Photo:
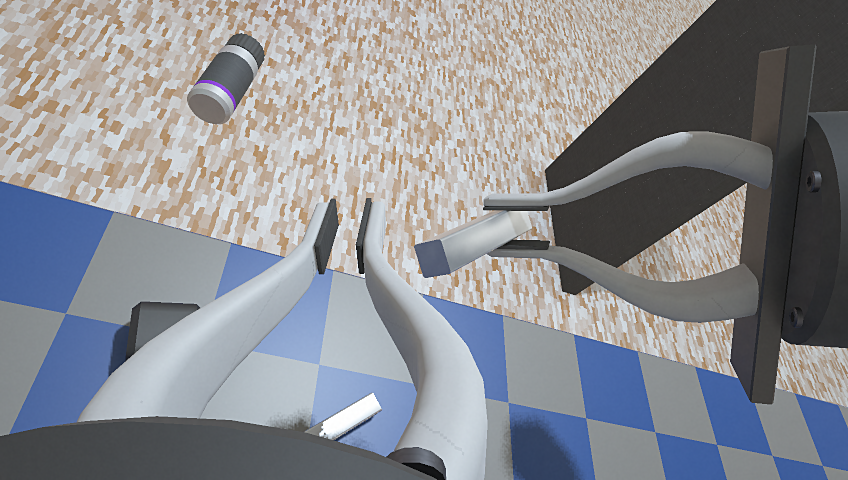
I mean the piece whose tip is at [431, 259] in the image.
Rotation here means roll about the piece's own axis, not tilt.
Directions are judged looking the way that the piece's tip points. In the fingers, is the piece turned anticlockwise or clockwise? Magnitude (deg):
Clockwise, 17 degrees
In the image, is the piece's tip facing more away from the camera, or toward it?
Toward
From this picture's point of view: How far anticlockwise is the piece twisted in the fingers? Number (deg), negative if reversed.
17
